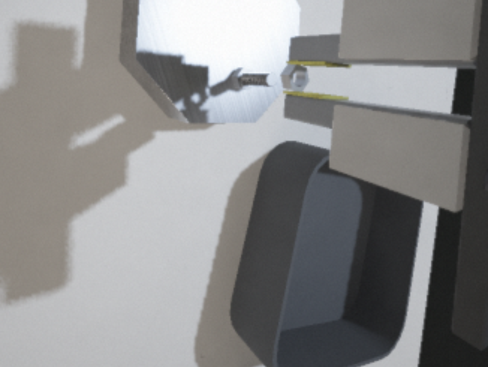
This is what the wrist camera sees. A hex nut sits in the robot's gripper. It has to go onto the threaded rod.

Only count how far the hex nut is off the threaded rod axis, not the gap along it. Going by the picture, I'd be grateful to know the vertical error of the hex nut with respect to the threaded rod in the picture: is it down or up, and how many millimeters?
Up, 1.1 mm
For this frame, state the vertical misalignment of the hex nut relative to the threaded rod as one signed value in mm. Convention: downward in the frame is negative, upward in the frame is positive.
+1.1 mm
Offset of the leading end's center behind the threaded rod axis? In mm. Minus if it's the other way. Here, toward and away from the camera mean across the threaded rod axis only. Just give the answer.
-0.8
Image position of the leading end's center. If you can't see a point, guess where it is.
(289, 77)
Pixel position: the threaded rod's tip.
(272, 79)
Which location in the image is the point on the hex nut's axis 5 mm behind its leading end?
(299, 78)
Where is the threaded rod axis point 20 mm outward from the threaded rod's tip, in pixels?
(308, 80)
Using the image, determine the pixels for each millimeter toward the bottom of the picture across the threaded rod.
2.4
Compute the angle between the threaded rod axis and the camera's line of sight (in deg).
41 deg
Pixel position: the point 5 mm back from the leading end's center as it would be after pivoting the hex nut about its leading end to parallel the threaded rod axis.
(299, 77)
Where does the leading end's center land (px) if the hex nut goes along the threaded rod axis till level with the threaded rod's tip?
(270, 77)
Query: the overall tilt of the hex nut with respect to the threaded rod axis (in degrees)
3 deg
